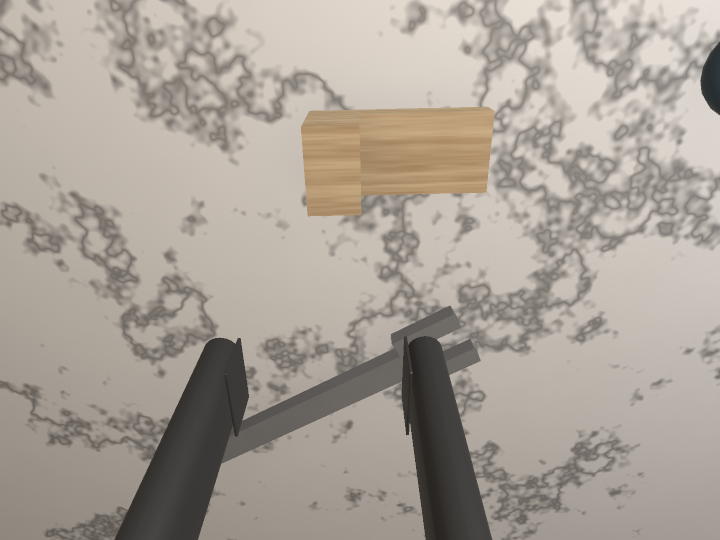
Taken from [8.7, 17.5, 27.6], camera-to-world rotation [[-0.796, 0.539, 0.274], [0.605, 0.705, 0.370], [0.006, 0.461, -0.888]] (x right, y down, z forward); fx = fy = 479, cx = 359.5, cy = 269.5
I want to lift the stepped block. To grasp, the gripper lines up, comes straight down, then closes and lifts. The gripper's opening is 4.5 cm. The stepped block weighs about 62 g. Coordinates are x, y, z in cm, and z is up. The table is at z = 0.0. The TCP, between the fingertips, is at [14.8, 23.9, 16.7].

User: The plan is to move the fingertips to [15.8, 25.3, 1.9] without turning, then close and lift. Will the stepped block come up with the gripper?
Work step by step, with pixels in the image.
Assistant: Open fingertips: [301, 227] and [379, 226]
Their height above the table: 1.9 cm
Way in: clear.
Between the pads: nothing. They close 0.6 cm to the side of it.
Answer: No
